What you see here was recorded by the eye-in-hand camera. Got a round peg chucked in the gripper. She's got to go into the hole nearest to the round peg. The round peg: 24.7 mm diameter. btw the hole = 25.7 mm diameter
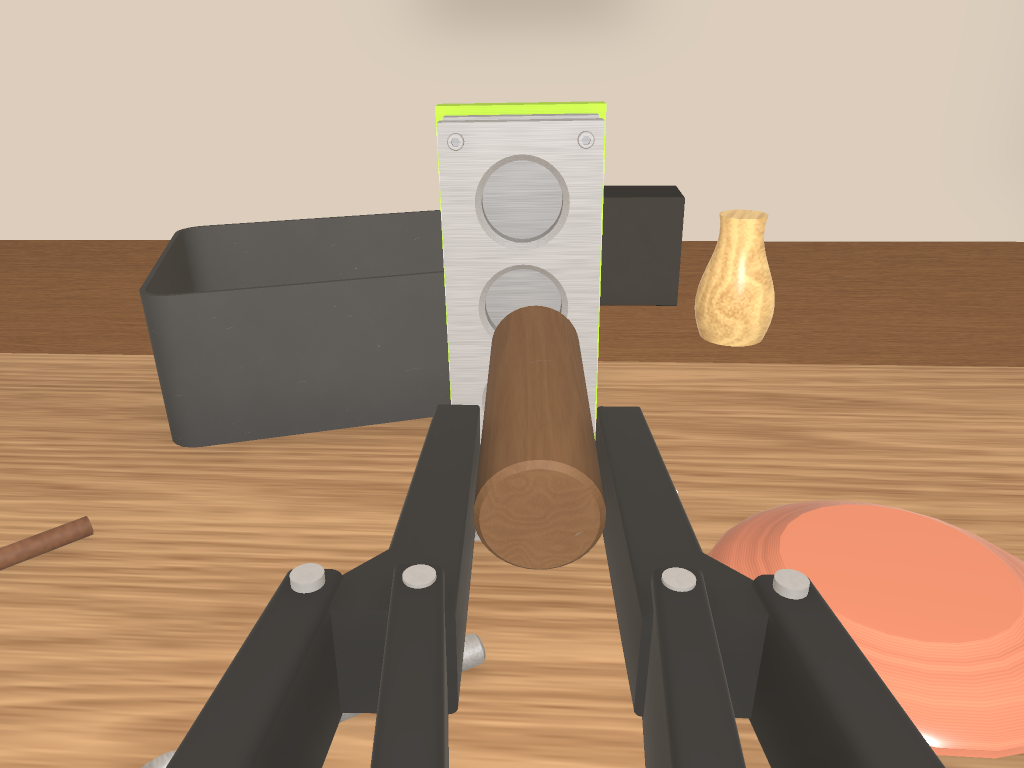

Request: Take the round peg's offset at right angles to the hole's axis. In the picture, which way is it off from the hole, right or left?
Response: right
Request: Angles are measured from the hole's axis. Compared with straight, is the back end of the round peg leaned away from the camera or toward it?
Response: Away from the camera
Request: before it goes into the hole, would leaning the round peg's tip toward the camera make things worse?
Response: yes
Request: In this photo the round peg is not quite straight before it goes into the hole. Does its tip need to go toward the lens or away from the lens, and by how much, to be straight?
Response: Away from the lens, 1.7°
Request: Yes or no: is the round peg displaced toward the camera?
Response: Yes
